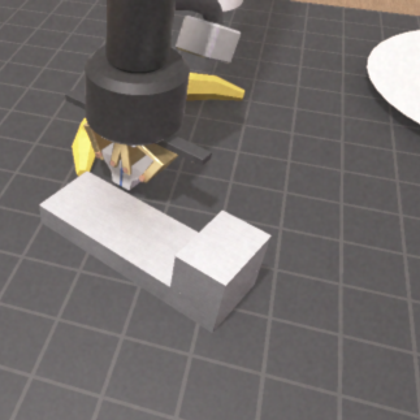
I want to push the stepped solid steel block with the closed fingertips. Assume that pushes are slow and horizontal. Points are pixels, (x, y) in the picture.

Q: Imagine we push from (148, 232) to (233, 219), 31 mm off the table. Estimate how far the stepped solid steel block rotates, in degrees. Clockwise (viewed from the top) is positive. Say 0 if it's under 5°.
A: 0
